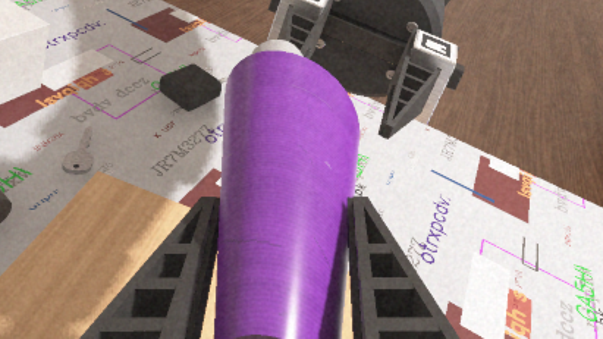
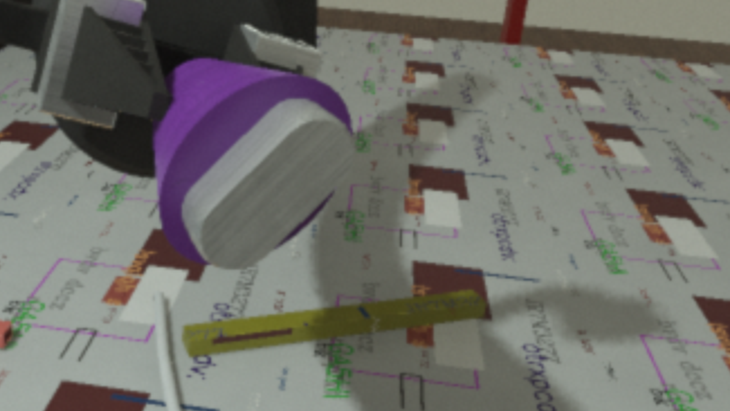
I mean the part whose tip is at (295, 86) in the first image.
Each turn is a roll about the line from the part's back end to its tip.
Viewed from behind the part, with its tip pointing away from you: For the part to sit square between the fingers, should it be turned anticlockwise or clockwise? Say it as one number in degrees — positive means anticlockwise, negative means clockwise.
-30
